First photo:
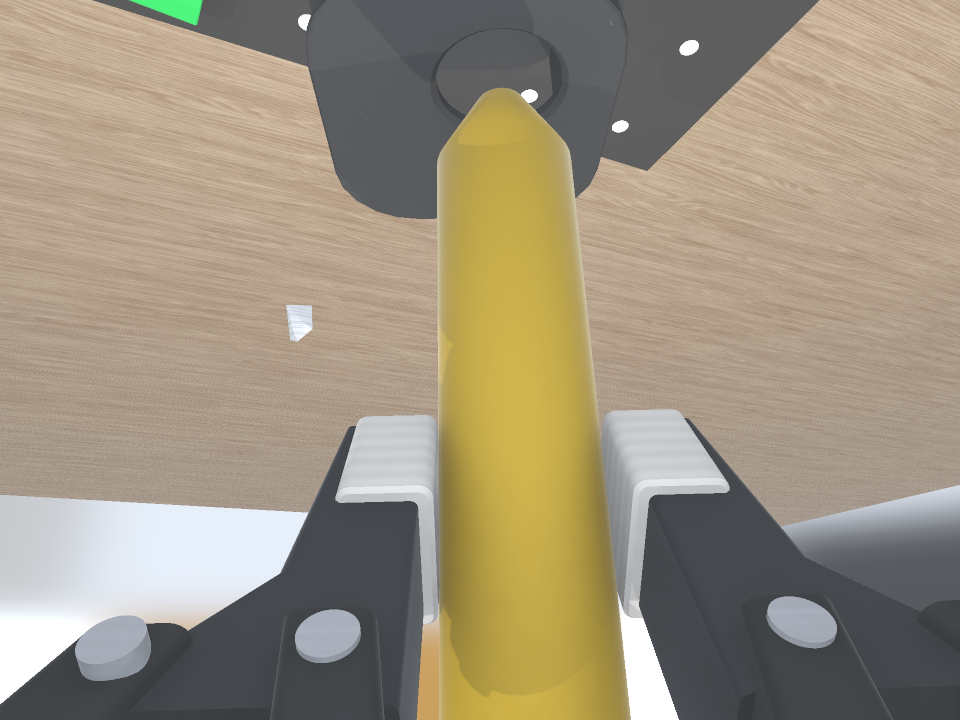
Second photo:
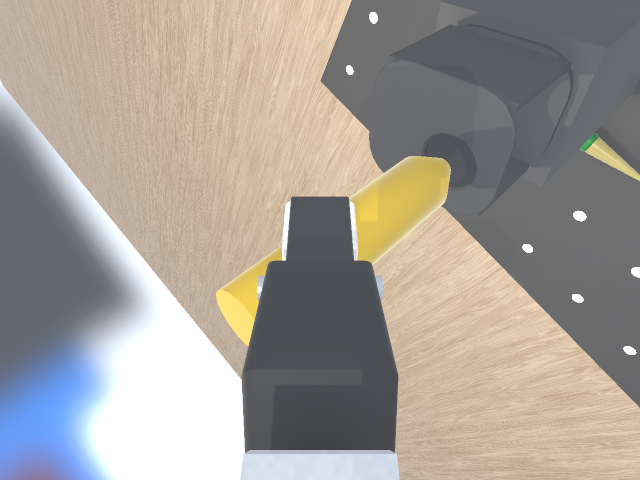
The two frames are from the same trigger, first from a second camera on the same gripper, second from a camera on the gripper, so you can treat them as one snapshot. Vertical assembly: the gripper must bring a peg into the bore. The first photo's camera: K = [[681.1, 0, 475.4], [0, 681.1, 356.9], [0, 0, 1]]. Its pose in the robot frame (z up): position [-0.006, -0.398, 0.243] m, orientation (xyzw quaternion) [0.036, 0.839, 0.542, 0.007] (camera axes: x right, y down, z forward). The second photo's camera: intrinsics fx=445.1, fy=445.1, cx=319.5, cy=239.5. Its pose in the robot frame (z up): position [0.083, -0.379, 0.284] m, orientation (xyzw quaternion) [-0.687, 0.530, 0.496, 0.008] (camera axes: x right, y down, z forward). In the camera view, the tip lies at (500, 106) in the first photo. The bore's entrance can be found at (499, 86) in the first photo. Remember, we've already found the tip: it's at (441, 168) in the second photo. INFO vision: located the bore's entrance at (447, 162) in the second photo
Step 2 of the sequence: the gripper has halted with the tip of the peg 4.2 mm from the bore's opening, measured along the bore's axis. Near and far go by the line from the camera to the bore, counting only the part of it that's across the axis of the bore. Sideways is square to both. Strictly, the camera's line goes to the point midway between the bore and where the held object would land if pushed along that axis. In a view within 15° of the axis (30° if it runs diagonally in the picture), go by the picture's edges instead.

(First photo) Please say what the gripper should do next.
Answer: It's lined up and straight, so guide it straight in.
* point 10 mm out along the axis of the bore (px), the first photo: (502, 134)
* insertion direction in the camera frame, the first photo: [-0.03, -0.91, 0.41]
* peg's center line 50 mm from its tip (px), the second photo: (347, 240)
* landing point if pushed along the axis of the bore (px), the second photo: (447, 162)
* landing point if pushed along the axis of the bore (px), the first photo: (499, 86)
